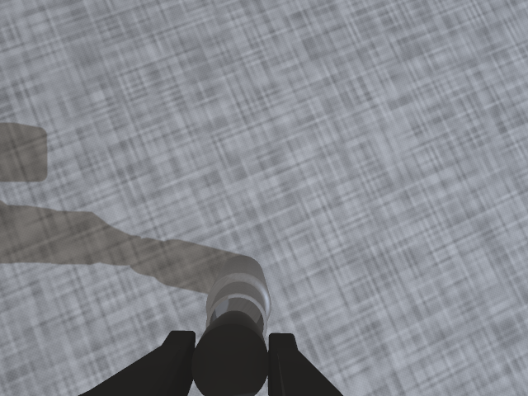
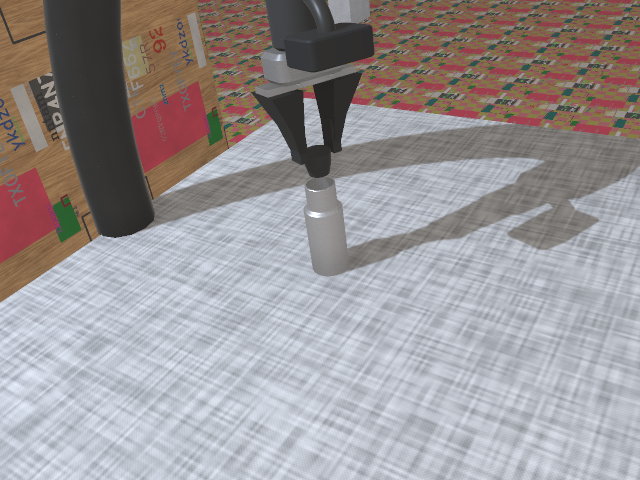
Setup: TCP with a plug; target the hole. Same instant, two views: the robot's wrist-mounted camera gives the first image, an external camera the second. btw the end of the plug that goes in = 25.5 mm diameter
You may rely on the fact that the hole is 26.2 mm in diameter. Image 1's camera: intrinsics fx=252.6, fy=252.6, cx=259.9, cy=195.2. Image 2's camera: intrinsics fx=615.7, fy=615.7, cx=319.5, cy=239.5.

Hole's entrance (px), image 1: x=236, y=325
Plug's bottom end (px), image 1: x=234, y=334
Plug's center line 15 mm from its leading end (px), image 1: x=231, y=352
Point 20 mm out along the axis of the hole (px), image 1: x=234, y=346
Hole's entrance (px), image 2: x=319, y=183
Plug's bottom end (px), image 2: x=319, y=172
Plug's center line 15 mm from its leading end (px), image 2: x=317, y=158
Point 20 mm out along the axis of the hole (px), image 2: x=317, y=164
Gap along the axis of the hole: 11.5 mm
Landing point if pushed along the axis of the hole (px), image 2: x=320, y=183
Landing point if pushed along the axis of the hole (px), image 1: x=235, y=323
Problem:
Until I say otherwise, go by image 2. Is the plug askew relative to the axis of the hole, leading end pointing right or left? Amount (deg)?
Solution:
0°
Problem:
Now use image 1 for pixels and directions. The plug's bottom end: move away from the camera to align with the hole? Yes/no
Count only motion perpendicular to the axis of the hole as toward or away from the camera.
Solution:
Yes
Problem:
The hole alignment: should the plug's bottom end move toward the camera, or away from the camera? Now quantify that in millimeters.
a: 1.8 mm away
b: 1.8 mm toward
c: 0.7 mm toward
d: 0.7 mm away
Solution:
d
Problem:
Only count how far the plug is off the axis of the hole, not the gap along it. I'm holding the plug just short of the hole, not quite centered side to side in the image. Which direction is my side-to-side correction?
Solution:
Rightward.
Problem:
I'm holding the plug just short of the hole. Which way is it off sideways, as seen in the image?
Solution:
Left.
